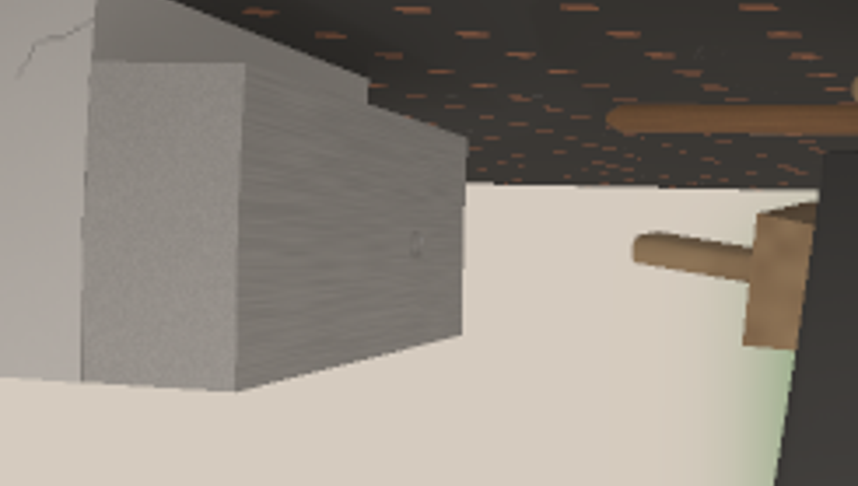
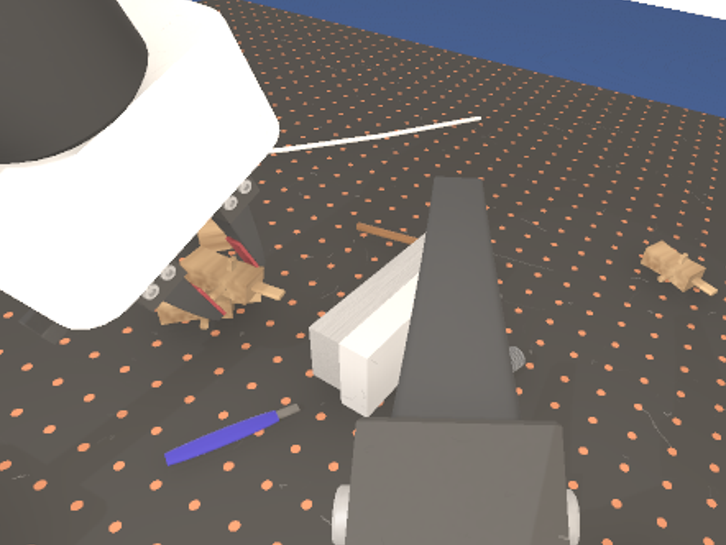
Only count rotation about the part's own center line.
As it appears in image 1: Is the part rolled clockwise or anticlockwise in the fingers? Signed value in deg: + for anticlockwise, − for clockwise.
33

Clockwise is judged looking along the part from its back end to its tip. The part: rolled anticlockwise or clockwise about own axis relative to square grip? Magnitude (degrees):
Anticlockwise, 33°

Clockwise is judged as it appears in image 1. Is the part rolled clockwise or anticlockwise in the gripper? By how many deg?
Anticlockwise, 33°

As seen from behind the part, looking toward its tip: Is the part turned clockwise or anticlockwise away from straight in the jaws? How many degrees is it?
Anticlockwise, 33°
